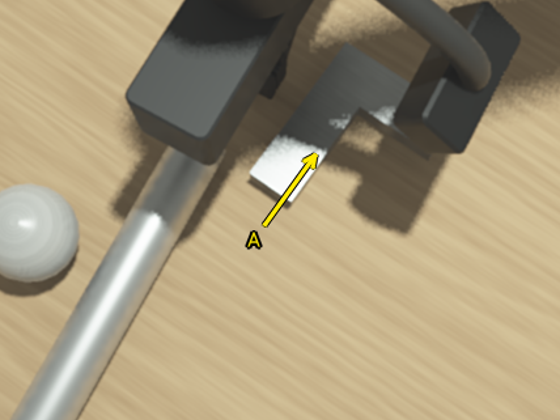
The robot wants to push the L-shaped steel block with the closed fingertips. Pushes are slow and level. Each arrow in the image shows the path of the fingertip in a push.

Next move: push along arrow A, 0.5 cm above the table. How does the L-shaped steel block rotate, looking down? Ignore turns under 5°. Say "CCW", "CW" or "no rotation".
no rotation
